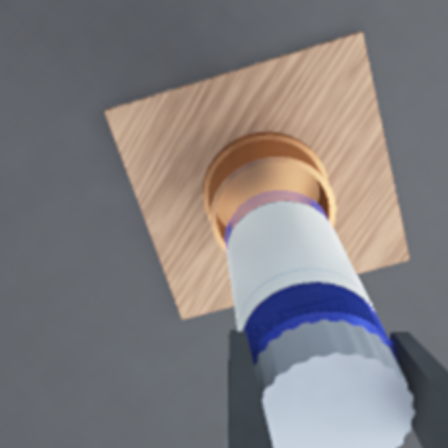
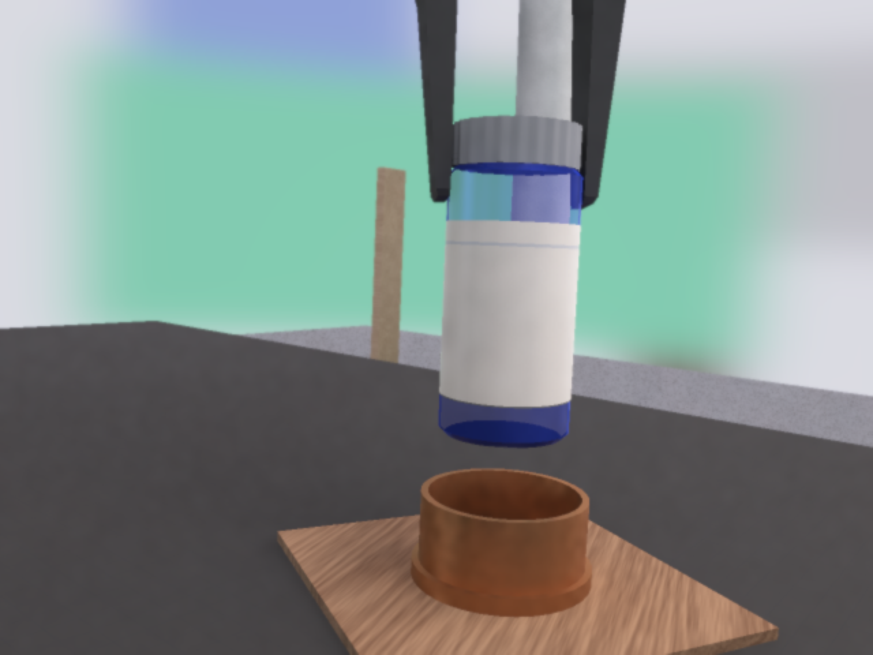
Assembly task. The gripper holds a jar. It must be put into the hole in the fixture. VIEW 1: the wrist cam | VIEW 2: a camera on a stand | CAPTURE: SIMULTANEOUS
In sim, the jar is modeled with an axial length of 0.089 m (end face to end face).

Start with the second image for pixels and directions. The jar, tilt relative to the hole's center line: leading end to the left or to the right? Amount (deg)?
0°

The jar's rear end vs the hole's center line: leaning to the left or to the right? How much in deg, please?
0°
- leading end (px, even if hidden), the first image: [276, 234]
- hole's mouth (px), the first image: [272, 215]
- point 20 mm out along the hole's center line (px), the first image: [281, 239]
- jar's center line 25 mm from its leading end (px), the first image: [288, 270]
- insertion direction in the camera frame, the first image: [0.00, -0.35, 0.94]
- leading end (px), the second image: [502, 433]
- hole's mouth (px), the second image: [504, 492]
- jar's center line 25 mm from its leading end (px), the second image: [506, 349]
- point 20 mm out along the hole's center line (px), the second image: [508, 426]
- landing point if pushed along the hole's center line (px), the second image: [499, 491]
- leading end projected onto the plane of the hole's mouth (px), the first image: [269, 213]
